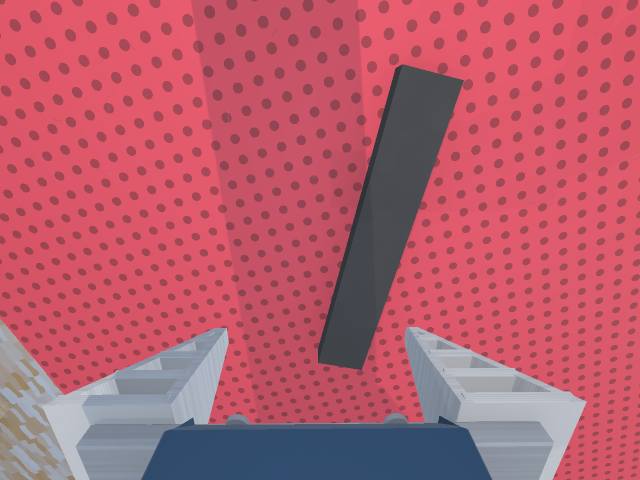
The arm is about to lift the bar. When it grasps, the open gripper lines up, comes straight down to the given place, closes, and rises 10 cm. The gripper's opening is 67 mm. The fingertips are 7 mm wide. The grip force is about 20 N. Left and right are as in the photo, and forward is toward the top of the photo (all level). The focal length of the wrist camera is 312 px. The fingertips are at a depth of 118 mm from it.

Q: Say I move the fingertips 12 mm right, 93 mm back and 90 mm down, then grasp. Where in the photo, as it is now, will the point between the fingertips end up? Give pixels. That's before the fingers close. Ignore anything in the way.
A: [332, 356]

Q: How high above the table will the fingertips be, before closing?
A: 10 mm

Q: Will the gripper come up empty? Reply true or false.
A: false

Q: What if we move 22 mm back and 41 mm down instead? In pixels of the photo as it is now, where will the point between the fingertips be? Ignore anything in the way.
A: [317, 317]
